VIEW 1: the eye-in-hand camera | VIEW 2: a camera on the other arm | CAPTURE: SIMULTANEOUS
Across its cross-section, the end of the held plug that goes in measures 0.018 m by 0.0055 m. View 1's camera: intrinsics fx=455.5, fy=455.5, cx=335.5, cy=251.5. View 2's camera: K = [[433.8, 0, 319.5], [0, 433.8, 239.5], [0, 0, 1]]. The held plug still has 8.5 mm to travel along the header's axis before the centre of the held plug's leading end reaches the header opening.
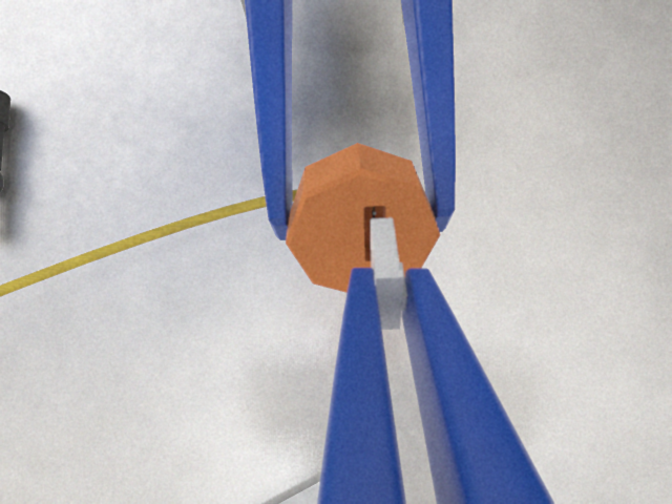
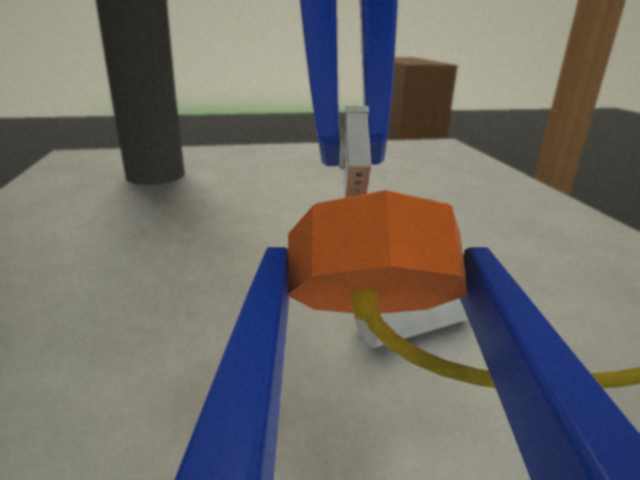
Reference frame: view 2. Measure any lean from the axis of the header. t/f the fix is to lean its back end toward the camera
true
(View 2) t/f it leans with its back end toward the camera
false
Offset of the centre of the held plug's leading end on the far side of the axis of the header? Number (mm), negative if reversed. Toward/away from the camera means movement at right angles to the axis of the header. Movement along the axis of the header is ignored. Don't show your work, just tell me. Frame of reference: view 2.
-3.0
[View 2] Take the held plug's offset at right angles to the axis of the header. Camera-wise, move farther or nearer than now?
Farther
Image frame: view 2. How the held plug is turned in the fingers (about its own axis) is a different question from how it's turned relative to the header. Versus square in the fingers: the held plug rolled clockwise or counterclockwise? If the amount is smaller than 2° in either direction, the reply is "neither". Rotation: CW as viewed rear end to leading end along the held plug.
counterclockwise
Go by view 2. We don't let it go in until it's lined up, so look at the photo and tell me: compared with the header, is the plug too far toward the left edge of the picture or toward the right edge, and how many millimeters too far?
Toward the left edge, 0.7 mm
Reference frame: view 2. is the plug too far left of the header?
yes
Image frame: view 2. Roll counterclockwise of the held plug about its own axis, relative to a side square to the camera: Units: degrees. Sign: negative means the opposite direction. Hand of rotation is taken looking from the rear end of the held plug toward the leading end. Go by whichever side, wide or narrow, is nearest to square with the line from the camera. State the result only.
+6
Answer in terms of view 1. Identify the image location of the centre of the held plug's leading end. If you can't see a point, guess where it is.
(381, 243)
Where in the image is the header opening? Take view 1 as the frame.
(375, 234)
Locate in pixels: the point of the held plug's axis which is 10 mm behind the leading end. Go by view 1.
(384, 272)
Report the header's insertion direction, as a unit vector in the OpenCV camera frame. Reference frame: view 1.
[-0.01, -0.59, 0.81]
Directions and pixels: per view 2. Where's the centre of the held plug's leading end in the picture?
(357, 190)
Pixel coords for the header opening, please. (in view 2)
(361, 225)
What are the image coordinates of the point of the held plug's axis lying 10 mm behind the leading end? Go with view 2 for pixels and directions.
(355, 160)
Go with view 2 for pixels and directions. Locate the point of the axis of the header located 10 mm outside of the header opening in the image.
(359, 190)
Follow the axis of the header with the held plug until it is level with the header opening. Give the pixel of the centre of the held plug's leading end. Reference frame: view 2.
(358, 220)
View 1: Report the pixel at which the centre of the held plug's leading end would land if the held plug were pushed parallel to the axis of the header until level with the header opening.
(378, 225)
